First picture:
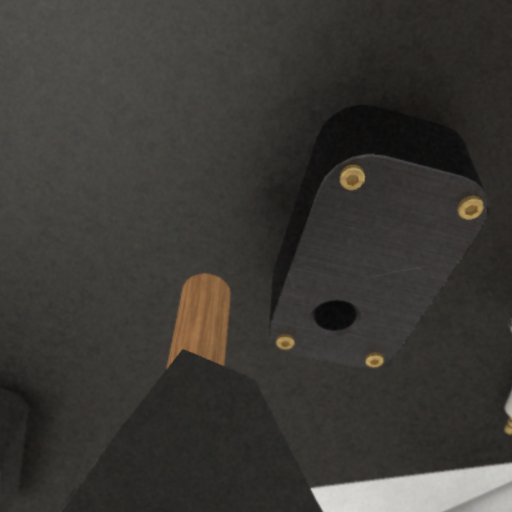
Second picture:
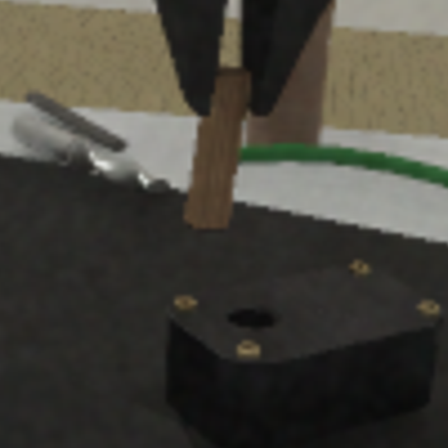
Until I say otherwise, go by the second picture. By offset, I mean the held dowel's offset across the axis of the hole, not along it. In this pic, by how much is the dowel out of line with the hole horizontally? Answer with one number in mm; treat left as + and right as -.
+12.2 mm
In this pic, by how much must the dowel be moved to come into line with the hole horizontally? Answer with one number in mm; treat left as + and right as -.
-12.2 mm
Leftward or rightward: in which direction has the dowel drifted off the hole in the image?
Leftward
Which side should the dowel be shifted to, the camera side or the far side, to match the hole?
The camera side, 32.5 mm.
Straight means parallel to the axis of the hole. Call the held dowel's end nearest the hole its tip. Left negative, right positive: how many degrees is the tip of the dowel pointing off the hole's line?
-5°
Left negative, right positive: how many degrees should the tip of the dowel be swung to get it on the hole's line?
5°
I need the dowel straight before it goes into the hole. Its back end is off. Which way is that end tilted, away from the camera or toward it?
Away from the camera.
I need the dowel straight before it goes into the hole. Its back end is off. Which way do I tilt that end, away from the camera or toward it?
Toward the camera.
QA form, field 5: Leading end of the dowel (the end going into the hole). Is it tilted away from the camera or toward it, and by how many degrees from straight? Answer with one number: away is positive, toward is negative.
-2°
